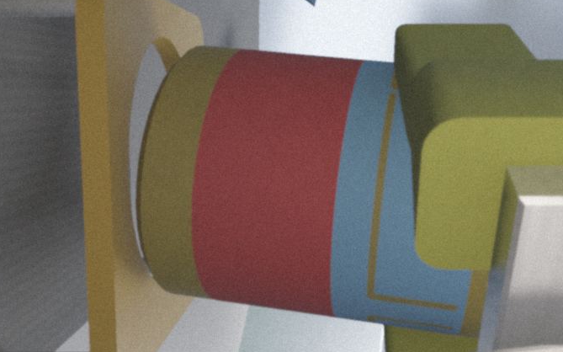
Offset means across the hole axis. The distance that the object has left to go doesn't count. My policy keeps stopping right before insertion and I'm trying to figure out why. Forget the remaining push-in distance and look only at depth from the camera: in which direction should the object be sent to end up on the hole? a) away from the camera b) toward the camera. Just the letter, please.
a
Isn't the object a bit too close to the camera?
Yes
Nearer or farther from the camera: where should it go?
farther
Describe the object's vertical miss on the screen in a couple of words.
Too far down
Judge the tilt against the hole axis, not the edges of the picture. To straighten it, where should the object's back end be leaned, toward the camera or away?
It should be leaned away from the camera.
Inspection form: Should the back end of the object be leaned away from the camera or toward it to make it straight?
The back end should be leaned 8° away from the camera.
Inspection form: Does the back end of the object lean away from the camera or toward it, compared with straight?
The back end leans 8° toward the camera.
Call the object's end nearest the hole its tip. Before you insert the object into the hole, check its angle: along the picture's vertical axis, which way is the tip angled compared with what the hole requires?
Up
